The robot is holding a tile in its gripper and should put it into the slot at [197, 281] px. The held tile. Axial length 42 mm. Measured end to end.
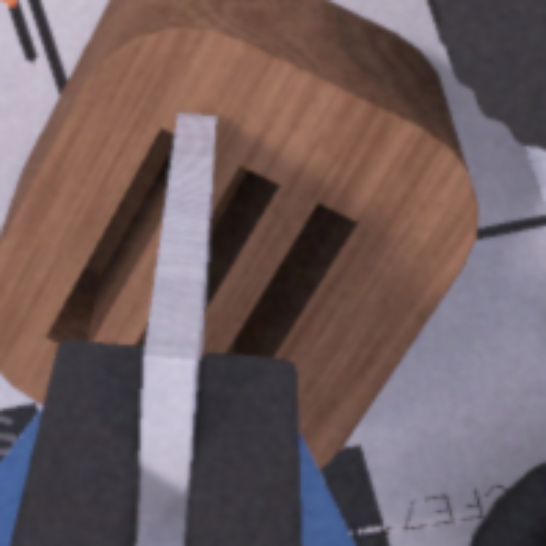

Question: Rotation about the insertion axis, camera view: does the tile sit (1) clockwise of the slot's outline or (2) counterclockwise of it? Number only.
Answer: 2
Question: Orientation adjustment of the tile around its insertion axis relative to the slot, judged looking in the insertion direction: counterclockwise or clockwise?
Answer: clockwise
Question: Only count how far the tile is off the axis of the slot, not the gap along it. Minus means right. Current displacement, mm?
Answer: 1.2 mm
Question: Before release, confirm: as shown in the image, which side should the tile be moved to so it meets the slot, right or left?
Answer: Right
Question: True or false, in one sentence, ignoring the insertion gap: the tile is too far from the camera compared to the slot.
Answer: False, it is not too far from the camera.
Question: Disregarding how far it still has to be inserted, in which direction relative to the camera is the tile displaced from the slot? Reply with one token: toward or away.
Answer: toward
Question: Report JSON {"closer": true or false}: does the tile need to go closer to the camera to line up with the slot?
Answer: {"closer": false}
